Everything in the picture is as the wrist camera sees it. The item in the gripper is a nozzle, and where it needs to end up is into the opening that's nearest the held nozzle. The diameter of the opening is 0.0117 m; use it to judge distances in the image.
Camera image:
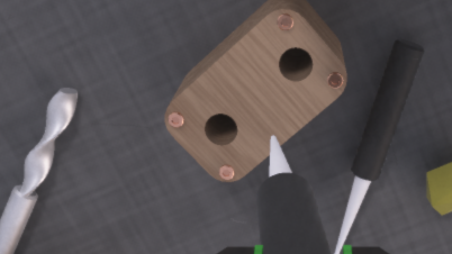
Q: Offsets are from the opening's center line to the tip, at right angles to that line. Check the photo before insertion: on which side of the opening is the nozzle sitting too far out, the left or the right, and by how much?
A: The left, 5 mm

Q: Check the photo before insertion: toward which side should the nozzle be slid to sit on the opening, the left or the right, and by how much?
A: The right, 5 mm

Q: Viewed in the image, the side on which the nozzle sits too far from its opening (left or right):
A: Left

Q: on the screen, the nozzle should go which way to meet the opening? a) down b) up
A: b

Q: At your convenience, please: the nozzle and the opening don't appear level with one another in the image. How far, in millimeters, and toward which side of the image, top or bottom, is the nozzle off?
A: Toward the bottom, 1 mm

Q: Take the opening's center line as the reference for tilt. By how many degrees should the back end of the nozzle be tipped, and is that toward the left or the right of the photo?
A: 6°, toward the left.

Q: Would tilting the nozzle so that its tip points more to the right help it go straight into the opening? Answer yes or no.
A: yes
